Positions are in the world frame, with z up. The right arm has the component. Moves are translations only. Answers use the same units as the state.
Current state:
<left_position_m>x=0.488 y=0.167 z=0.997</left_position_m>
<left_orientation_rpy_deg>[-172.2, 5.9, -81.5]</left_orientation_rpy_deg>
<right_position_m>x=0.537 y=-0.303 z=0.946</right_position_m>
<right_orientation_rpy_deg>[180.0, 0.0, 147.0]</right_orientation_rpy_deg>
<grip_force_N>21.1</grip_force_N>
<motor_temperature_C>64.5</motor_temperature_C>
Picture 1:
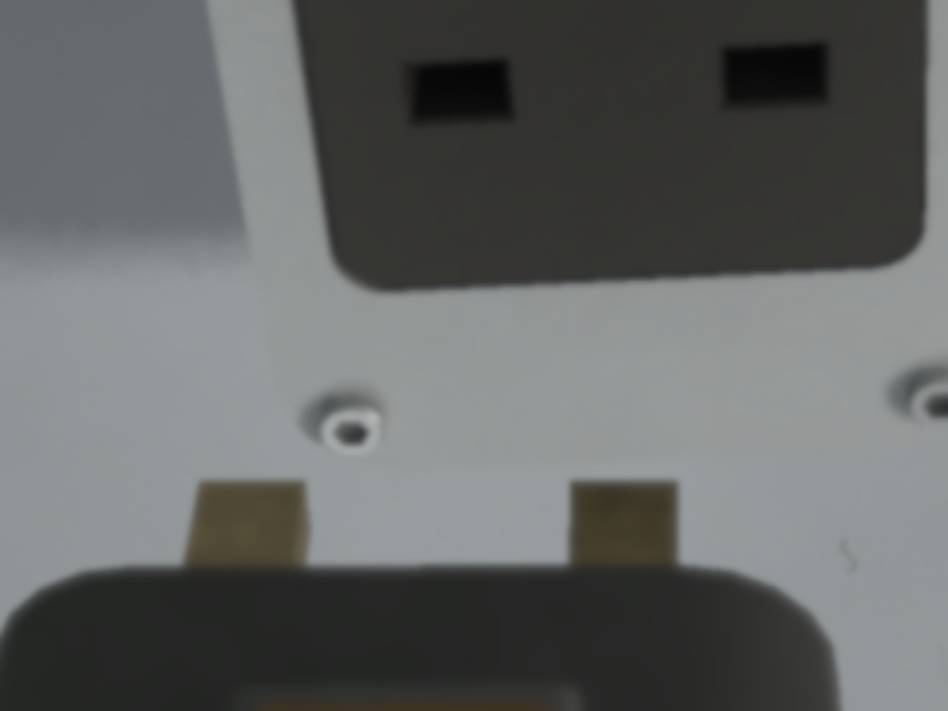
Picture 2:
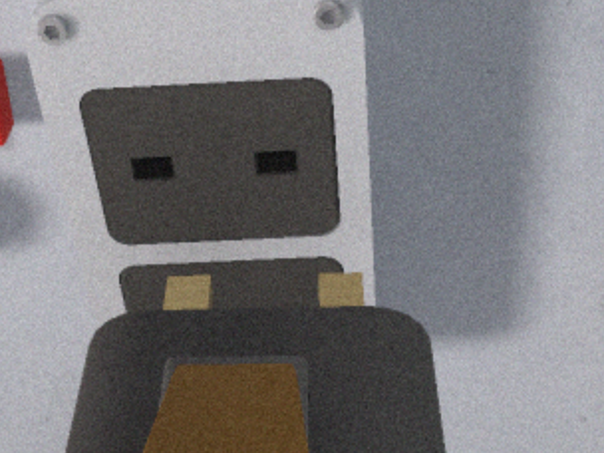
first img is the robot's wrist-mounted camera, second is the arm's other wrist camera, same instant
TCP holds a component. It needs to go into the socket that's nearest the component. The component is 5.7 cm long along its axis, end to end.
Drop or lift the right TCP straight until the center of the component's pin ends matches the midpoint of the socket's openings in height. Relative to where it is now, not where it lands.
x=0.000 y=0.000 z=-0.036
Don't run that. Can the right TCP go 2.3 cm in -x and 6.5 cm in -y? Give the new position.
x=0.514 y=-0.368 z=0.946
